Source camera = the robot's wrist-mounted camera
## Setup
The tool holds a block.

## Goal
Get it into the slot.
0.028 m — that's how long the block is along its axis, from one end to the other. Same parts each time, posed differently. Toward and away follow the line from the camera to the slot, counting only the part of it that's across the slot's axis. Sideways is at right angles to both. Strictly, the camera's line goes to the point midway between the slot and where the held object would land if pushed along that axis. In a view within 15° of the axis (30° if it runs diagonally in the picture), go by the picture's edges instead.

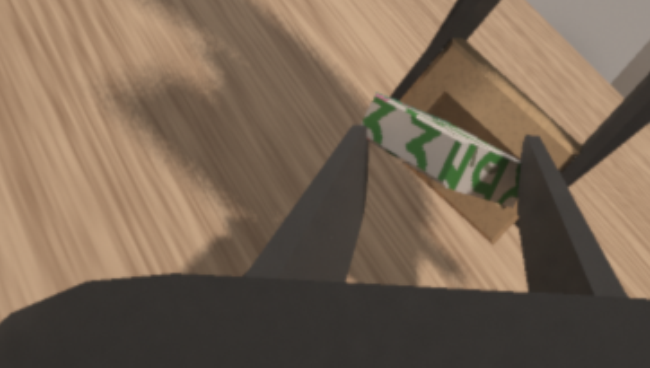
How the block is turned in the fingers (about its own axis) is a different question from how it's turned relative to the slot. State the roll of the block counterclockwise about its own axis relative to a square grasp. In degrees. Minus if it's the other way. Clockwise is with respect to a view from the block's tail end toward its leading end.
-28.2
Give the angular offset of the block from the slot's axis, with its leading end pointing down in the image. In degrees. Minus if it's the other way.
18.1
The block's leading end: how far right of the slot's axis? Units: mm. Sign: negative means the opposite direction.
3
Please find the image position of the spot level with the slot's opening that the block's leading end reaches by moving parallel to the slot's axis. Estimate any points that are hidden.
(484, 159)

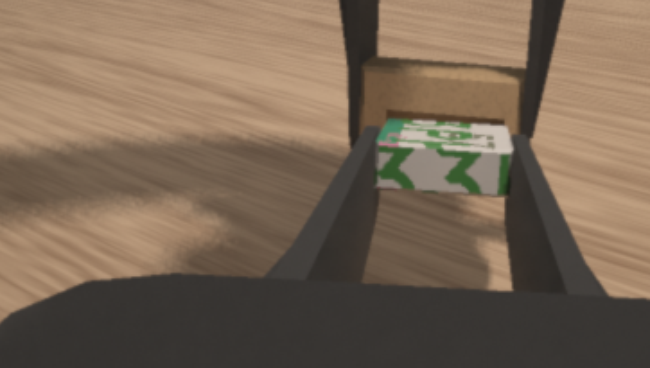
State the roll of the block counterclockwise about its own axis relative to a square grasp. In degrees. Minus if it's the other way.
-0.3
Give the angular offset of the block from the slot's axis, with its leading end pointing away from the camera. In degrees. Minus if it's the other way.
6.1
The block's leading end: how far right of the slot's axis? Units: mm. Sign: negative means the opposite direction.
1
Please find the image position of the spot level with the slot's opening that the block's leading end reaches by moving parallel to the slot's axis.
(453, 128)

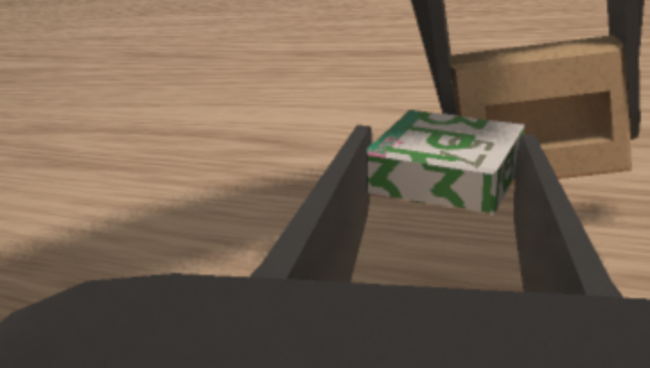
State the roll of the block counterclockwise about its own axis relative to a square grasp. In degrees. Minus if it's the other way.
0.8
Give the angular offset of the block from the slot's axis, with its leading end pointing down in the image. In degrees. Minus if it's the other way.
-5.0
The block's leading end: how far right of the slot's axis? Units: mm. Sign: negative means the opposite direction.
-20
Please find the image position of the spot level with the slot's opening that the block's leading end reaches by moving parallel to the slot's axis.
(465, 130)

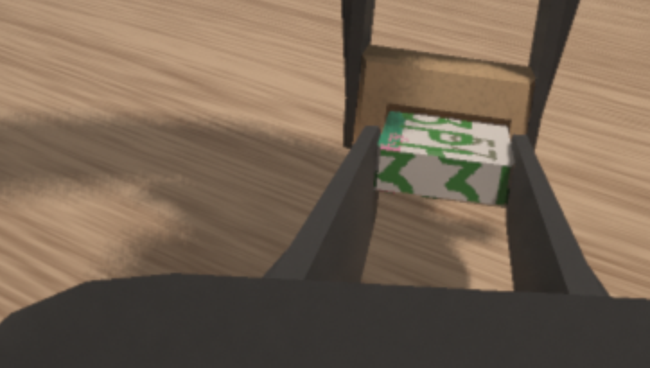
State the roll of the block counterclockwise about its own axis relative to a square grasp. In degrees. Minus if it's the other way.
-4.5
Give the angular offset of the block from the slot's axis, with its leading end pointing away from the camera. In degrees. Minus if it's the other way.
0.0
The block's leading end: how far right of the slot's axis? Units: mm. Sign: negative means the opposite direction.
0
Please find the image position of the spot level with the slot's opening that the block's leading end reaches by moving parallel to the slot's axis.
(445, 134)

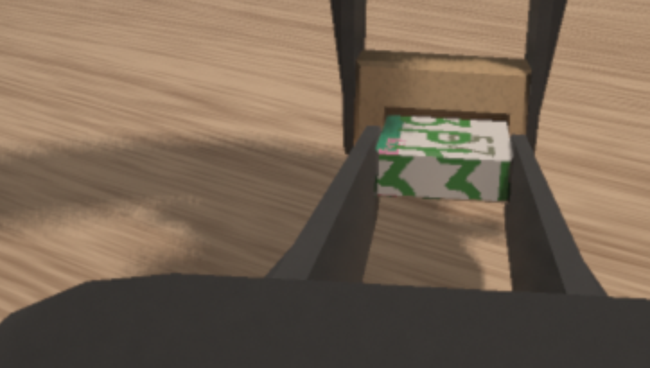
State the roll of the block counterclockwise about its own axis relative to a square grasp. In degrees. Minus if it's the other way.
0.0
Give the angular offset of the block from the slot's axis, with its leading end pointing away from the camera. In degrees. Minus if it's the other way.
0.0
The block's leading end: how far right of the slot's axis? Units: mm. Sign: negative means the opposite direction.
0
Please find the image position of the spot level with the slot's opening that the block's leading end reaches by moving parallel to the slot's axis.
(445, 135)

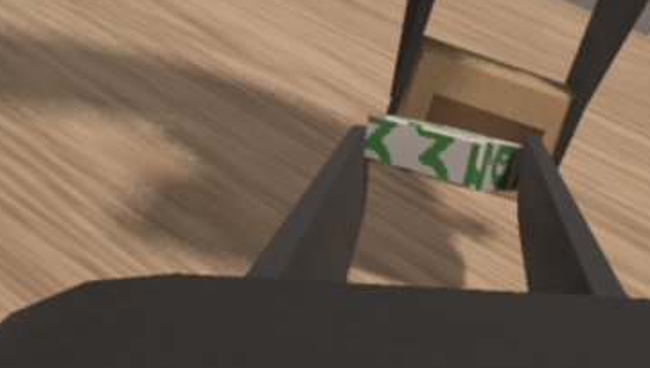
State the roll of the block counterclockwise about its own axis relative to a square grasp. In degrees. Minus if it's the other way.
-11.3
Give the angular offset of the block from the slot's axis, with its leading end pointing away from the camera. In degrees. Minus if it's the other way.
21.6
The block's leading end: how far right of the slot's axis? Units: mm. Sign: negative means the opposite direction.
-2
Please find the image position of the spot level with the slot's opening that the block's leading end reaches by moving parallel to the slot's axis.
(473, 137)

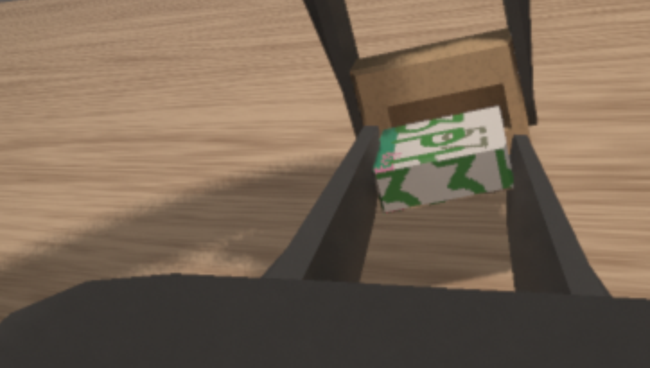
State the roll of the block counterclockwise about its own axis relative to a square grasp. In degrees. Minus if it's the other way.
15.2
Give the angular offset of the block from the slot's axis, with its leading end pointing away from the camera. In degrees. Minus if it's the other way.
0.0
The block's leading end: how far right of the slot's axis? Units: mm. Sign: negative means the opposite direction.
-1
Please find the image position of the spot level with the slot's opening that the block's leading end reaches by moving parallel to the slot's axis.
(445, 119)

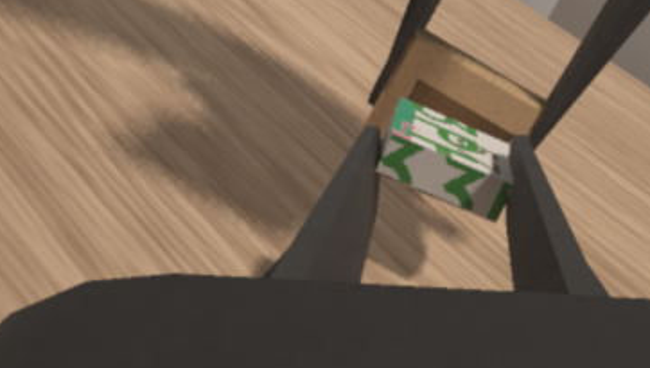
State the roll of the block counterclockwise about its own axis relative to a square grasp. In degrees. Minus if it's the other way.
-21.0
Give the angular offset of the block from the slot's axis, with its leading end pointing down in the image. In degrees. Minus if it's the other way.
-4.2
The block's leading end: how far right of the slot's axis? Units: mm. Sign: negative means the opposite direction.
1
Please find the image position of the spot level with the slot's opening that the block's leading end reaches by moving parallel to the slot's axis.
(460, 117)
